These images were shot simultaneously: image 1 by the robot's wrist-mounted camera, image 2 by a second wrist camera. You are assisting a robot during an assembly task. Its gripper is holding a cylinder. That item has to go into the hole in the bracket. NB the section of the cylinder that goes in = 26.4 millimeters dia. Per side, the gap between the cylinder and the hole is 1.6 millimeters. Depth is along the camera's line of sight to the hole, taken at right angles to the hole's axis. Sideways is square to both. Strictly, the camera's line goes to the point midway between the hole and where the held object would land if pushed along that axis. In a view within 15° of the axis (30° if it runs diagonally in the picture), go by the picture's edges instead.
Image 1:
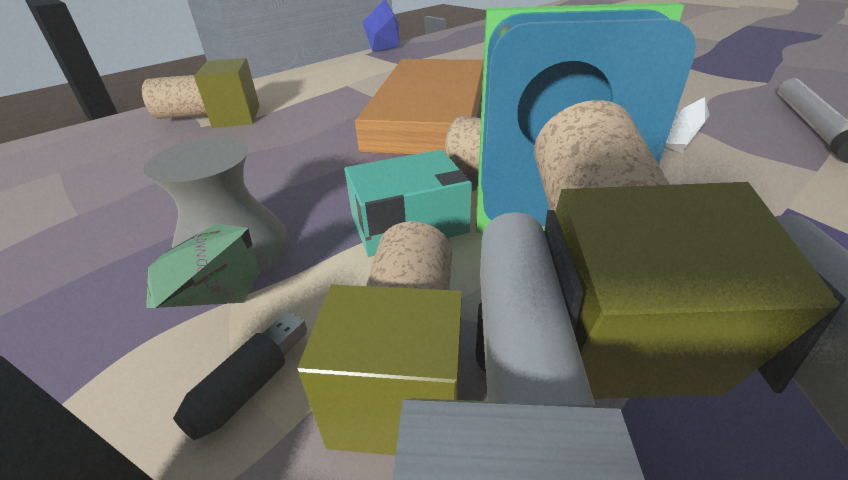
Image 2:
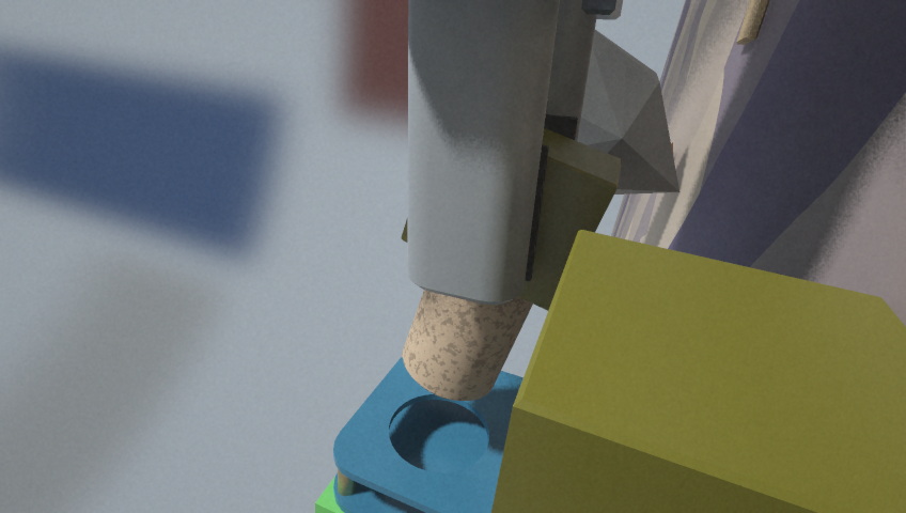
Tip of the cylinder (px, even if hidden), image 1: [580, 138]
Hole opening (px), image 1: [564, 109]
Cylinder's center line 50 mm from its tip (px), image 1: [643, 287]
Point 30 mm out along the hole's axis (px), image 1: [587, 150]
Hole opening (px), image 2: [439, 429]
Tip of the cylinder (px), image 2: [447, 369]
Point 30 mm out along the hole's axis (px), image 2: [449, 346]
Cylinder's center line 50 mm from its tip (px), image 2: [514, 205]
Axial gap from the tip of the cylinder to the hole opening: 22.4 mm
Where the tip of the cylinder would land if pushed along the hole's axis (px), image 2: [439, 429]
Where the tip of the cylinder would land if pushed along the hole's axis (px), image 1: [564, 109]
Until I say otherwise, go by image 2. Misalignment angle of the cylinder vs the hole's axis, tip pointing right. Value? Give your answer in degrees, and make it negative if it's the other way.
-12
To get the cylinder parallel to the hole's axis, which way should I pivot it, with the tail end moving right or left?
Left
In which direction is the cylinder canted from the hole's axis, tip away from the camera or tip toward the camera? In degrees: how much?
0°
